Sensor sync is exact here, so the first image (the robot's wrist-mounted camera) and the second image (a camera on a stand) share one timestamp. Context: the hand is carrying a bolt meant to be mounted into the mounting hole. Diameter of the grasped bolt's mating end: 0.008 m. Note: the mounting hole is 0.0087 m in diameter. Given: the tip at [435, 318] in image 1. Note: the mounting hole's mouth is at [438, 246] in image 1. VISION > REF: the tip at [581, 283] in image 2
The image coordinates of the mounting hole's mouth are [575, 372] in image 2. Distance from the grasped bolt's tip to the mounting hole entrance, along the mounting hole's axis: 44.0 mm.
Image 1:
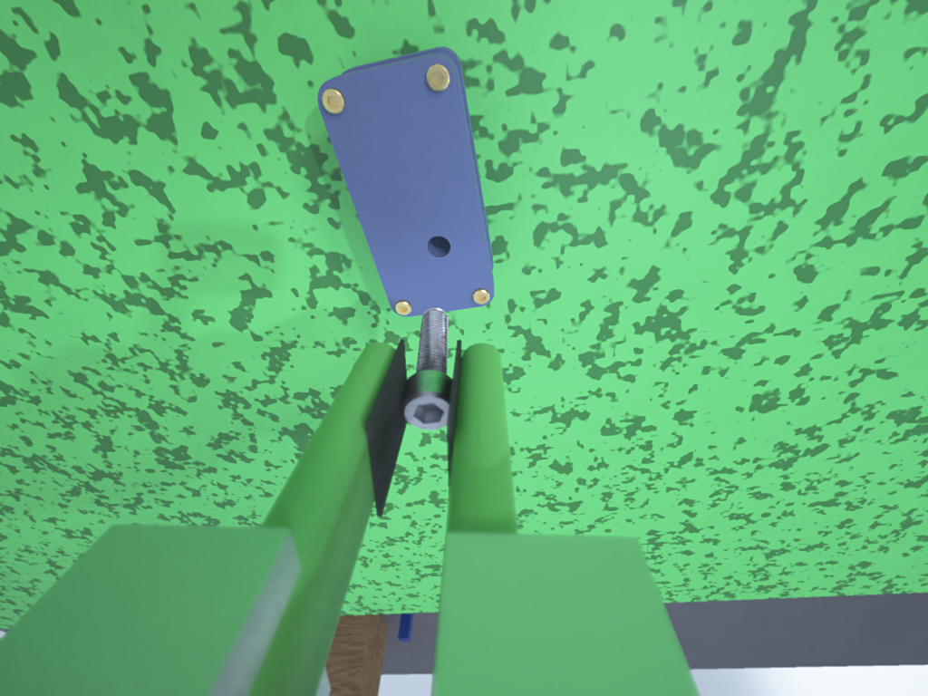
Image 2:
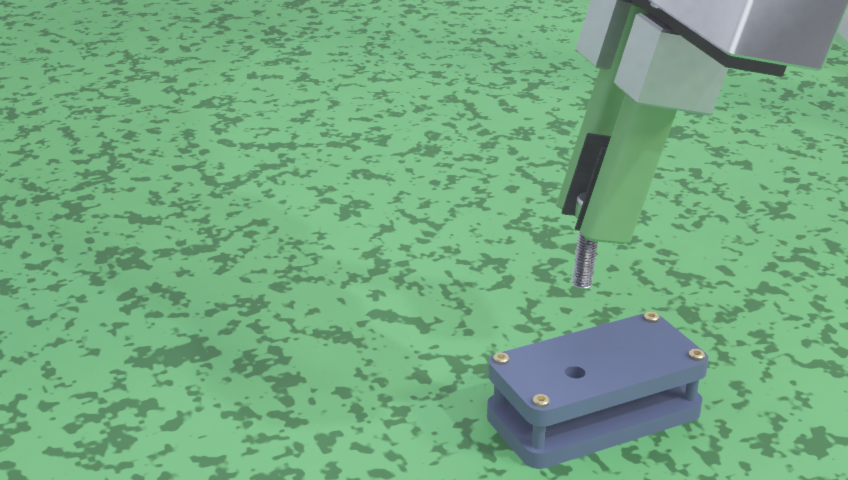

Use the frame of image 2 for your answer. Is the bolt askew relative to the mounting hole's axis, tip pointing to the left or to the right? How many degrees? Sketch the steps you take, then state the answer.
Tip at [581, 283]
10 mm back along its center line: [584, 262]
If it were straight, that would be at [583, 261]
The difference has a component of 1.2 px to the right
At about 2.6 px/mm, that's 1.2 / 2.6 = 0.5 mm
Its back end leans asin(0.5 / 10) = 3° that way, so its tip points to the left
Answer: Left, 3°
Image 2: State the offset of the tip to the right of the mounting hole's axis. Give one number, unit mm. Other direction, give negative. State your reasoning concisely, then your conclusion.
Tip at [581, 283], mounting hole at [575, 372]
Gap along the axis ≈ 44.0 mm
Pushed straight in, it lands at [574, 375]
Its miss has a component of 0.6 px to the left
Scale that way ≈ 2.46 px/mm
Offset = 0.6 / 2.46 = 0.2 mm
Answer: -0.2
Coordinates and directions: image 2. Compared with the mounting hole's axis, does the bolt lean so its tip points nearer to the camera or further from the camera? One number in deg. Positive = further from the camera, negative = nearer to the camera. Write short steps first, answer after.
If it were straight, the bolt would be seen about 60° from end-on
It's seen about 58° from end-on
Its back end leans 60 - 58 = 2° nearer to the camera, so its tip points further from the camera
Answer: 2
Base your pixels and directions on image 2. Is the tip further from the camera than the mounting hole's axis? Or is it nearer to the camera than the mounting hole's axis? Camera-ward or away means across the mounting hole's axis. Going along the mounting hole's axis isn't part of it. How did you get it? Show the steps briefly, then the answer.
Image 2: tip at [581, 283], mounting hole at [575, 372]
Image 1: tip at [435, 318], mounting hole at [438, 246]
Let g be the gap along the axis, d the offset away from image 2's camera, and s the offset to the right in image 2
s ≈ -0.2 mm
In image 2 it looks 34.7 mm out along the axis: 0.82 g + 0.57 d = 34.7
In image 1 it looks 2.5 mm across the axis (right is positive): -0.98 d + 0.22 s = 2.5
Solving: g = 44.1 mm, d = -2.6 mm
Answer: Nearer
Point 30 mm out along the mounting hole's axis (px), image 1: [431, 289]
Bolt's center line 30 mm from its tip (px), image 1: [430, 388]
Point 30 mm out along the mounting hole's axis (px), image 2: [580, 310]
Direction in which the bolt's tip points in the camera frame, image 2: [-0.05, 0.86, 0.51]
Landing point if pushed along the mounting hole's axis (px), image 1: [445, 250]
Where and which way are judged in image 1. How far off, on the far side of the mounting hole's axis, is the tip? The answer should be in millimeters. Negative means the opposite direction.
0.8
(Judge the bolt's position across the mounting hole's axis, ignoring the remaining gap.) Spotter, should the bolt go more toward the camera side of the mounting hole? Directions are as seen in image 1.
Yes
